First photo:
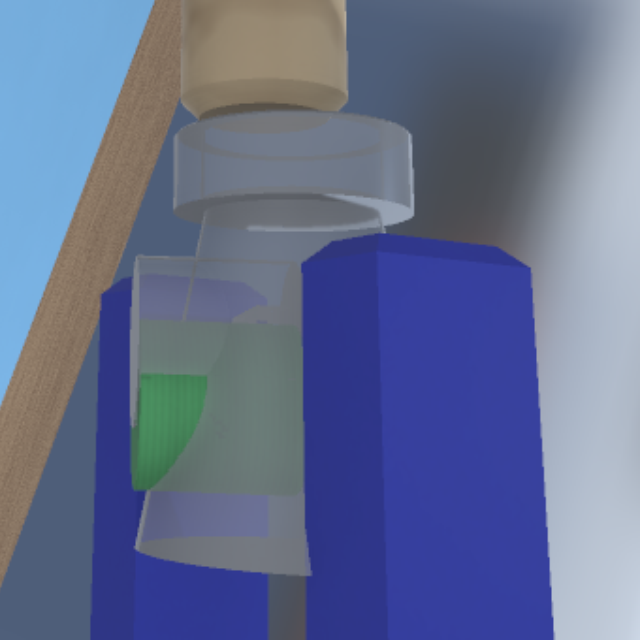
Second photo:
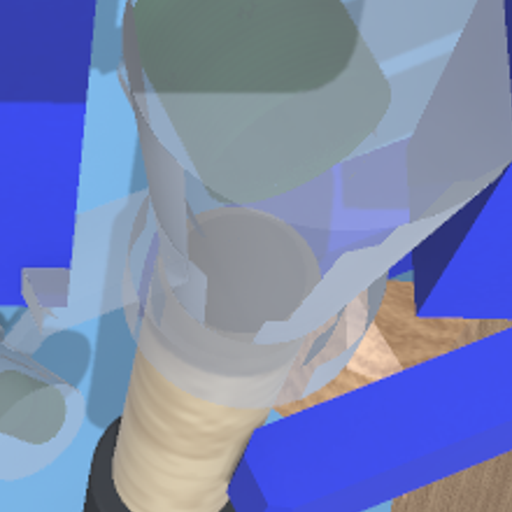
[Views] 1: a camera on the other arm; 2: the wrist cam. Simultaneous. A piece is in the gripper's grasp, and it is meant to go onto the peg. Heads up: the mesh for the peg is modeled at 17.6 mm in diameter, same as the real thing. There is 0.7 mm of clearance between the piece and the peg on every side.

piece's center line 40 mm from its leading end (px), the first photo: (295, 535)
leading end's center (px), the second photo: (244, 295)
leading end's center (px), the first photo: (290, 137)

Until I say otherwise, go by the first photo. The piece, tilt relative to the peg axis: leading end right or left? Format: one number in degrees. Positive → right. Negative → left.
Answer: 0
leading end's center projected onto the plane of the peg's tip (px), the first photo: (290, 123)

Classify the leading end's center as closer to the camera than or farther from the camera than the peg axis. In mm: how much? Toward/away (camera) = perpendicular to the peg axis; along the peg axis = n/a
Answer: farther, 2 mm

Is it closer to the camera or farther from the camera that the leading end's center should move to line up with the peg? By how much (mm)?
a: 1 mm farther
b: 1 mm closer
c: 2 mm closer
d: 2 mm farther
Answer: c
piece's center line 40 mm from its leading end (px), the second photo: (330, 54)
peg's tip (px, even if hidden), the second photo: (240, 272)
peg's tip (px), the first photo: (263, 119)

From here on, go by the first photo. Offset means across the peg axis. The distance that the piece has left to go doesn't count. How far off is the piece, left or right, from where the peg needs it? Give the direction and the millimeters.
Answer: 3 mm right

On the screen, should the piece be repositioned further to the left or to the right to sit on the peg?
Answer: It should be repositioned further to the left.
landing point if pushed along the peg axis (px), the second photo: (242, 302)
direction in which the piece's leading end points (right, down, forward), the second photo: [0.00, 0.29, 0.96]
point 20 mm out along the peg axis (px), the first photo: (264, 309)

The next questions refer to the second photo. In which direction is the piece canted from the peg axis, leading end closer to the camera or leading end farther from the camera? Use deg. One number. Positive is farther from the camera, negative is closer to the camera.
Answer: 0

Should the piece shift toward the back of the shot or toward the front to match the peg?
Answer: Toward the back

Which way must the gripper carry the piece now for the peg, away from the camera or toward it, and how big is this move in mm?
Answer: Away from the camera, 3 mm.
